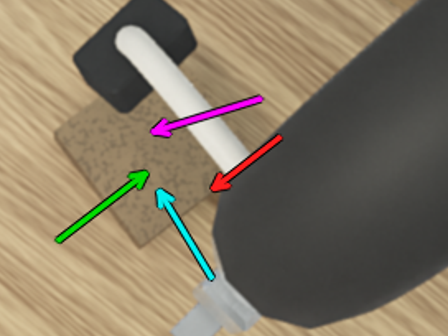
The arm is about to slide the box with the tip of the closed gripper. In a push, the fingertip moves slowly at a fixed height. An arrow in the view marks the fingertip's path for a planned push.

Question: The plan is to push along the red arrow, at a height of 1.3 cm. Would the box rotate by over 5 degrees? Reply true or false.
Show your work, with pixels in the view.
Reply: The push goes from [279, 137] to [213, 188].
In the view, it goes mostly left.
The center of mass is at [154, 147].
The push's line passes below the center of mass.
Pushing left, below the center of mass, turns it clockwise.
Answer: true
